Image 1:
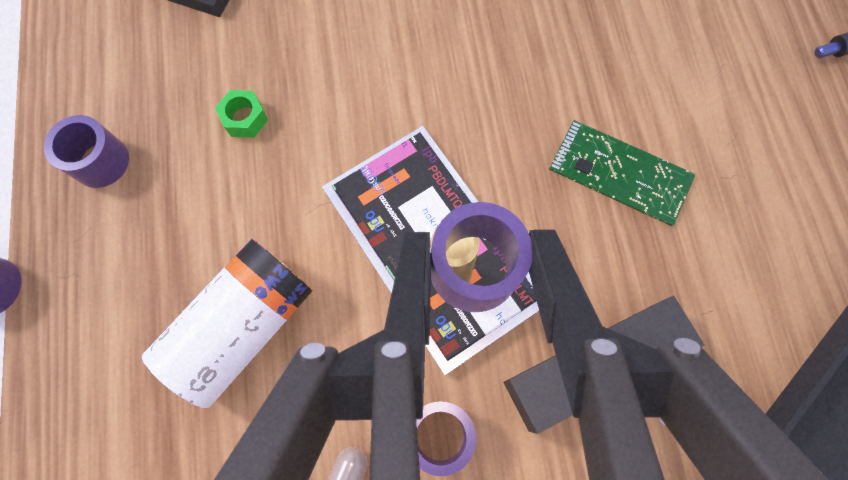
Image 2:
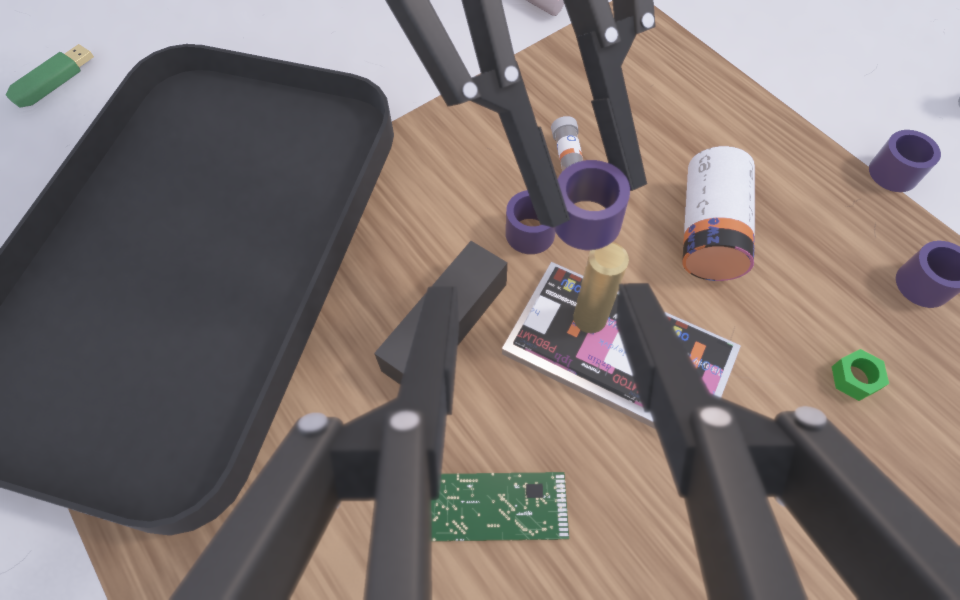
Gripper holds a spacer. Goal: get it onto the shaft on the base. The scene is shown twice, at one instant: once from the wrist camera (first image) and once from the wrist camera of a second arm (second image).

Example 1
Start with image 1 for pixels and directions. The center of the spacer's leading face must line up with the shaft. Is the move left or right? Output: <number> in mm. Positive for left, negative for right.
+5
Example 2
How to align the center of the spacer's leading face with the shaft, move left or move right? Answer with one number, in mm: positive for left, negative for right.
+5
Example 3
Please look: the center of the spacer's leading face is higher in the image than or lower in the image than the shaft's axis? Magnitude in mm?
lower, 12 mm
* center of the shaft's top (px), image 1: (455,241)
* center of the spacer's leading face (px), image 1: (474,268)
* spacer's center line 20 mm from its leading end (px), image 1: (481,250)
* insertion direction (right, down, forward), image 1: [0.01, 0.27, 0.96]
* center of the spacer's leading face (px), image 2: (586,221)
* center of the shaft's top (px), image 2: (609,255)
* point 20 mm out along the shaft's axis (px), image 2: (618,226)
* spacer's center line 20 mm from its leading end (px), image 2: (592,190)
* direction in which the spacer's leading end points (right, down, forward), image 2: [0.05, 0.45, 0.89]
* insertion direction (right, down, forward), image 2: [0.01, 0.47, 0.88]
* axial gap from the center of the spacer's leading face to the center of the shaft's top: 12 mm
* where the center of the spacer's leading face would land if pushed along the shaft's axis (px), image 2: (582,238)
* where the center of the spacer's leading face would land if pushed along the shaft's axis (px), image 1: (471,276)
